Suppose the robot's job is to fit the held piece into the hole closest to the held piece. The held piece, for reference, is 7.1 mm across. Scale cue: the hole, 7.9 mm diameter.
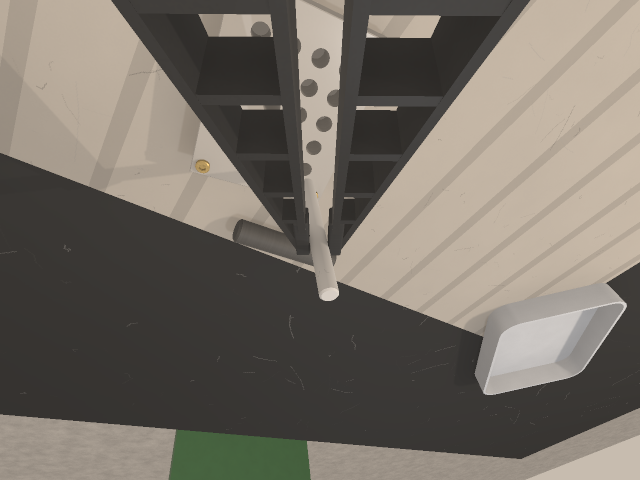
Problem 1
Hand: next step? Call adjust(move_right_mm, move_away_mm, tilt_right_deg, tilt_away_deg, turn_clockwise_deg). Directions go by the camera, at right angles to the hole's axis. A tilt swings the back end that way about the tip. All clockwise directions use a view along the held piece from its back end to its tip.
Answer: adjust(0.3, 0.1, 0, 0, 0)

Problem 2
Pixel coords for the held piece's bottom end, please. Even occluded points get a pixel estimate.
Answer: (306, 183)

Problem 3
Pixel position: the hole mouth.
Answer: (304, 169)

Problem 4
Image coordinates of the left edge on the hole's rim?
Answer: (296, 171)

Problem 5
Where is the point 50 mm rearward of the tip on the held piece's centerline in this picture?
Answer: (321, 254)

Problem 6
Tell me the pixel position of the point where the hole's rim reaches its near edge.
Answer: (303, 163)

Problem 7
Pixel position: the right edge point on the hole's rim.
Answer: (311, 168)

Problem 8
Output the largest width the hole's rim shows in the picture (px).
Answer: 15 px

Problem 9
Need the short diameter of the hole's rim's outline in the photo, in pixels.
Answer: 13 px

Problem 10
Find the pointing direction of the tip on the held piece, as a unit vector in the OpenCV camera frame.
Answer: [-0.14, -0.66, 0.73]

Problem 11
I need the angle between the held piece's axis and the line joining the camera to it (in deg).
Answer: 34°

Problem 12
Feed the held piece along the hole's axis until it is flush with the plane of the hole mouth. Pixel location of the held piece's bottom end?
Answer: (303, 169)
